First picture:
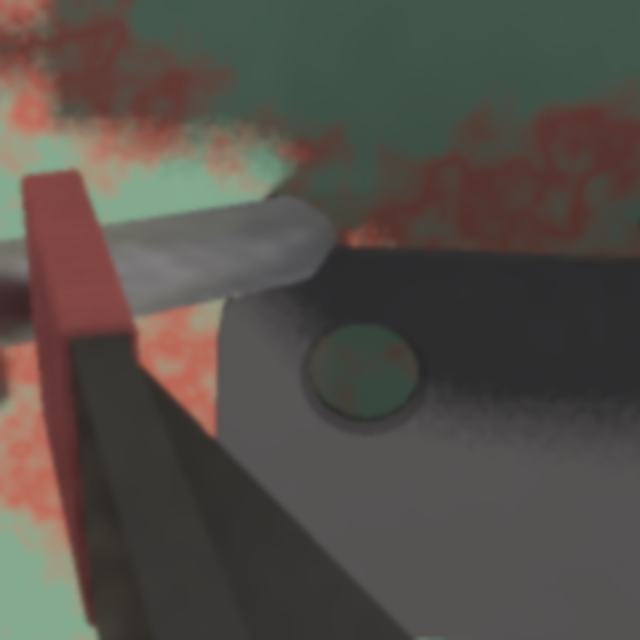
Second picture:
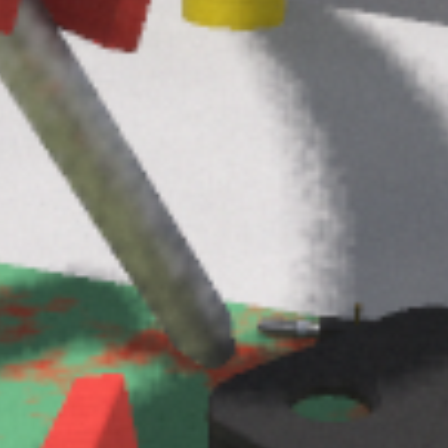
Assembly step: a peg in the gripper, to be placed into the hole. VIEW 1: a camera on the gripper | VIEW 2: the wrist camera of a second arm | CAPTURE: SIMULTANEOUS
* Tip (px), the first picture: x=313, y=234
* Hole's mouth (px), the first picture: x=363, y=377
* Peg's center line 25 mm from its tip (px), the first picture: x=197, y=256
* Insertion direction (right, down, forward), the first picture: [0.24, -0.23, 0.94]
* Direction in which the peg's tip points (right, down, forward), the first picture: [0.67, -0.05, 0.74]
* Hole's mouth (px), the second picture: x=331, y=398
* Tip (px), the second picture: x=218, y=356
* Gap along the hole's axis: 2.3 mm
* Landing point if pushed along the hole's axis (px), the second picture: x=218, y=369
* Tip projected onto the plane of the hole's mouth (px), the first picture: x=313, y=229
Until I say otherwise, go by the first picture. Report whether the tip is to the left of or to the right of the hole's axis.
Left
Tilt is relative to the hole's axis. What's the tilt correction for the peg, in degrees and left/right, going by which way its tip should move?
28° left
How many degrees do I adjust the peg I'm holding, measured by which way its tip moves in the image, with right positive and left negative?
-28°
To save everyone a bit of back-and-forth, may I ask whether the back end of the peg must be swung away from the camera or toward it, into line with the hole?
Away
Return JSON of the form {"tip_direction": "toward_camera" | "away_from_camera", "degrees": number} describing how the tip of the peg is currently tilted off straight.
{"tip_direction": "away_from_camera", "degrees": 9}
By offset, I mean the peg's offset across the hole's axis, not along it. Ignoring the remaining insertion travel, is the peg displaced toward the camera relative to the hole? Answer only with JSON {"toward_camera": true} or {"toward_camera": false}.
{"toward_camera": true}
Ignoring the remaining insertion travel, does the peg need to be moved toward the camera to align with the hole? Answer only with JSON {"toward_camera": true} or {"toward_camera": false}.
{"toward_camera": false}
